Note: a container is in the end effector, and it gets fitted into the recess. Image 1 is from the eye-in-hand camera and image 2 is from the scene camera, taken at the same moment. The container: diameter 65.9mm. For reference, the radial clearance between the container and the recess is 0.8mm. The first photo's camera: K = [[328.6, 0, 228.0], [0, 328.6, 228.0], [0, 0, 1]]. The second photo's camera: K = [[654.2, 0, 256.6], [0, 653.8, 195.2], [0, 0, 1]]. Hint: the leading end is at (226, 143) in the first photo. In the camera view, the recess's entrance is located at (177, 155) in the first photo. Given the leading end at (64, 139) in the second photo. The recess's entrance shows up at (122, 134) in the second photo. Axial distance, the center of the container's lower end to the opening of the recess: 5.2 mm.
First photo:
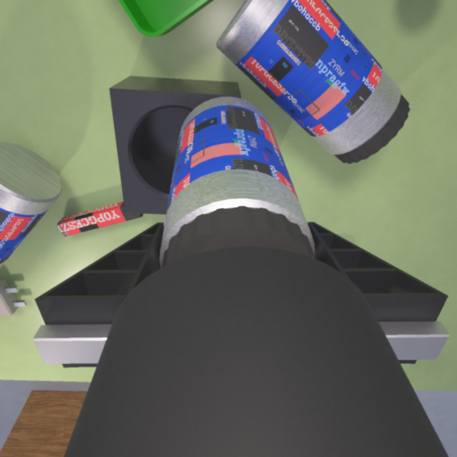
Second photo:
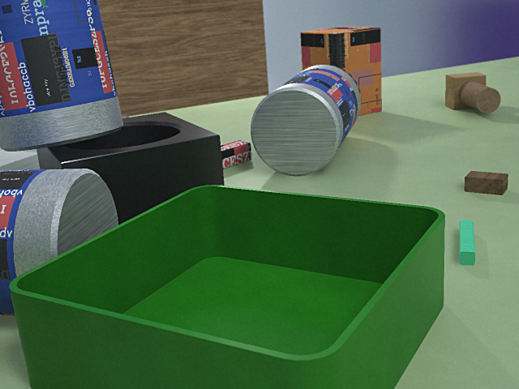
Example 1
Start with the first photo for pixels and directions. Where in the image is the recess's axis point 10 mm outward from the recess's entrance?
(175, 160)

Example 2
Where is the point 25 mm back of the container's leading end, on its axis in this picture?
(227, 160)

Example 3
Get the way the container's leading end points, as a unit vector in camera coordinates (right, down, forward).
[-0.05, -0.63, 0.77]

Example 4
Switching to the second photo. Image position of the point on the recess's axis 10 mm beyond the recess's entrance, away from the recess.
(120, 117)

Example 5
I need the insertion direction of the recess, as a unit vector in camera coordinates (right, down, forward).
[0.07, 0.95, 0.31]

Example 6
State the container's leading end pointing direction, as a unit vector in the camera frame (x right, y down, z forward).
[0.16, 0.96, 0.22]

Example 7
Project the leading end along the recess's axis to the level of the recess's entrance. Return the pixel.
(65, 148)

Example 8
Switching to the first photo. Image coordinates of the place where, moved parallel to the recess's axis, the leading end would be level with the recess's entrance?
(226, 141)

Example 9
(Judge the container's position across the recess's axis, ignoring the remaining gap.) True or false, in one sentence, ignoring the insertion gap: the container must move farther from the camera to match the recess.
True, it must move farther from the camera.

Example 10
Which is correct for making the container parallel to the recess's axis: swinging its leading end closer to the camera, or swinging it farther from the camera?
Farther

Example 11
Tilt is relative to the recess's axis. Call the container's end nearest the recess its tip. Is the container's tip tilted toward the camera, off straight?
Yes.

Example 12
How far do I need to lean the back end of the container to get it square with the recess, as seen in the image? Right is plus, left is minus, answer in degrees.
-3°

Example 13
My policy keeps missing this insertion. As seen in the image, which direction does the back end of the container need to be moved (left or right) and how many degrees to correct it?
Left, 3 degrees

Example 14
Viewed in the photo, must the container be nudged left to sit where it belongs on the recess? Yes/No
Yes

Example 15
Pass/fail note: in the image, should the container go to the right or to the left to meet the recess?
To the left

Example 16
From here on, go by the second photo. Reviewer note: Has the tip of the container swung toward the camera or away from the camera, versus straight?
The tip has swung 6° toward the camera.
